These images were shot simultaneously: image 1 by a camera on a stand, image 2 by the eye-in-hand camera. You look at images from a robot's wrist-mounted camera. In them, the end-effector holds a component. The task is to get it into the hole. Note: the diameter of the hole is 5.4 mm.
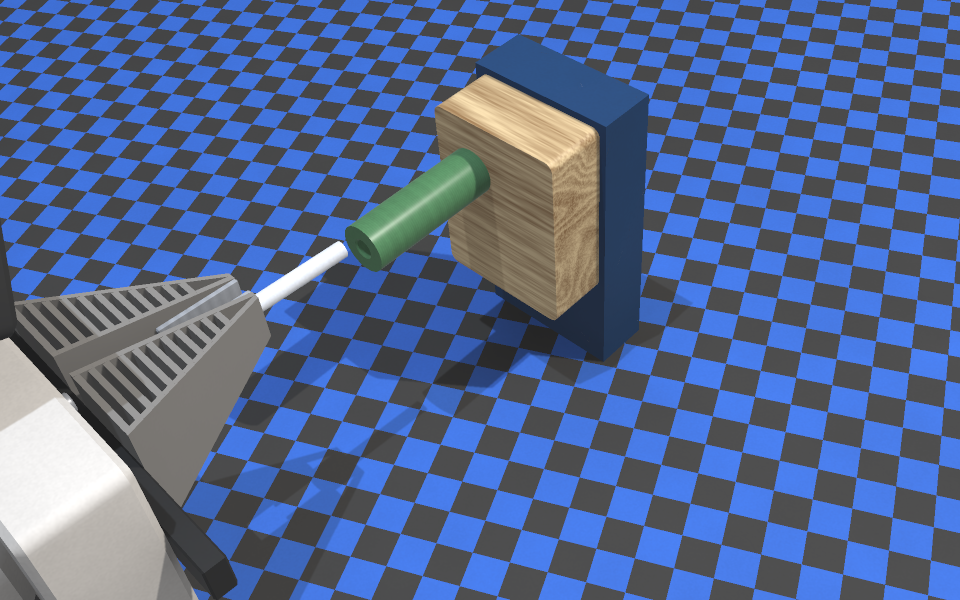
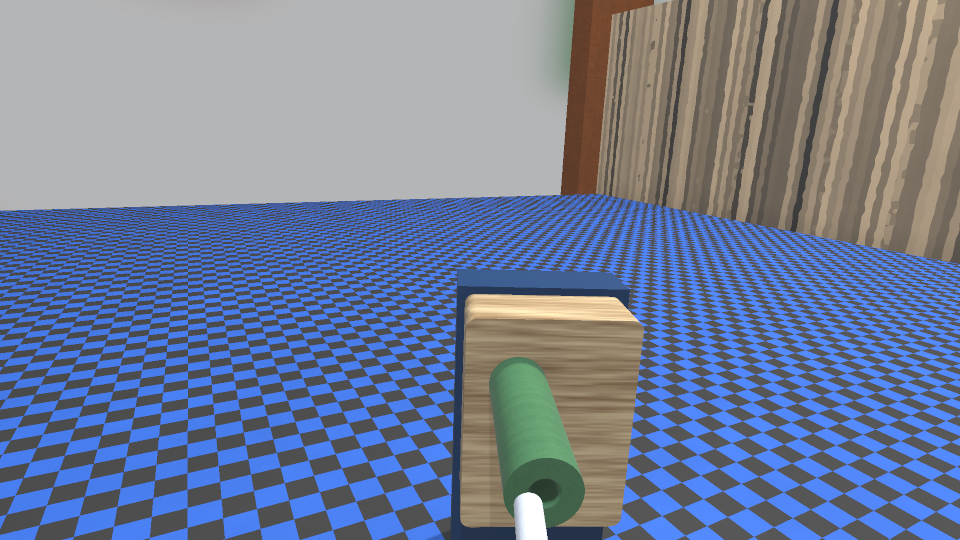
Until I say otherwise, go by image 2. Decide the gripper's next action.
Tilt the component's rear end 3.1° to the right, pivoting on its tip. Shift the component 3.1 mm to the right and 1.8 mm further from the camera. Then guide it straight in.
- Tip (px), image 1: (342, 249)
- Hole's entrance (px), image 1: (363, 249)
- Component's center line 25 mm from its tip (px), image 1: (266, 298)
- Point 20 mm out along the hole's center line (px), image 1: (306, 290)
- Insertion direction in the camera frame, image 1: [0.68, -0.56, 0.47]
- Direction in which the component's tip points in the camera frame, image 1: [0.72, -0.53, 0.44]
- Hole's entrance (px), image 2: (544, 493)
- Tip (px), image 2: (528, 505)
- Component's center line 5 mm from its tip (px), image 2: (530, 526)
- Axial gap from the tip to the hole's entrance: 4.2 mm
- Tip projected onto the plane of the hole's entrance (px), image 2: (524, 488)
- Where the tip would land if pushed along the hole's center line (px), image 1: (353, 240)
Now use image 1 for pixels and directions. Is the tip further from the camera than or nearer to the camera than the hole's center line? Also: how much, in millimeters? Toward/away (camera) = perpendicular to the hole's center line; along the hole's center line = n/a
Further, 1.6 mm
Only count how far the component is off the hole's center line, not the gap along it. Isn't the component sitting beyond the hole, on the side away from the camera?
Yes
